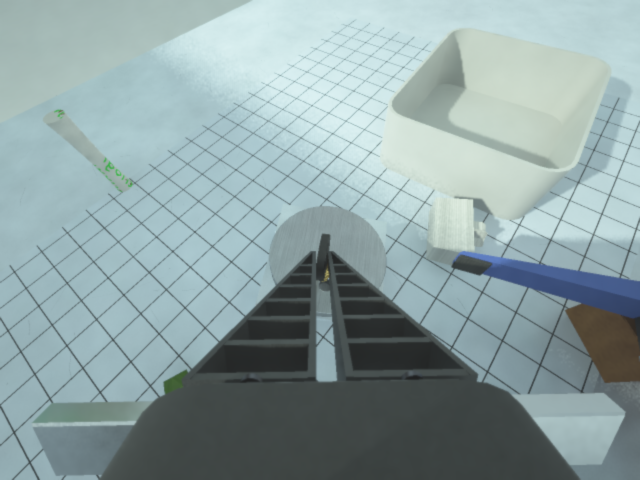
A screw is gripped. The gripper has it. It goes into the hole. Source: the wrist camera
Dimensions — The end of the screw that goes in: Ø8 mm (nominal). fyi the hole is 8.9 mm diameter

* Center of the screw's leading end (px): (322, 276)
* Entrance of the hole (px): (325, 284)
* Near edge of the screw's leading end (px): (321, 281)
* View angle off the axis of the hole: 20°
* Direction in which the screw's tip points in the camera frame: [0.00, 0.62, 0.79]
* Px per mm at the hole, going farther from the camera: 1.4
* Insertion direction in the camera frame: [-0.07, 0.47, 0.88]
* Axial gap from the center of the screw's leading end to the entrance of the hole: 7.9 mm
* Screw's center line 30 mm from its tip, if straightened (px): (327, 257)
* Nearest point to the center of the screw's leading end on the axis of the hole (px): (326, 280)
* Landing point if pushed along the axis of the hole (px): (321, 280)

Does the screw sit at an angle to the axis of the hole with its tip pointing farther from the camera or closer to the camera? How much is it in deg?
Closer, 9°

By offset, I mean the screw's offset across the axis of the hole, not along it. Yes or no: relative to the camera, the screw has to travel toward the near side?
Yes

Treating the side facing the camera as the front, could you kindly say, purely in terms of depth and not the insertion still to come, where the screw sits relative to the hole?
Behind it

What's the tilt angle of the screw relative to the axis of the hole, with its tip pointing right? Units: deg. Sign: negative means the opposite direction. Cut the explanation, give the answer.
6

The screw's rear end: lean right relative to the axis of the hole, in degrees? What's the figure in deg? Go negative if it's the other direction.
-6
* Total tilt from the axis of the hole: 11°
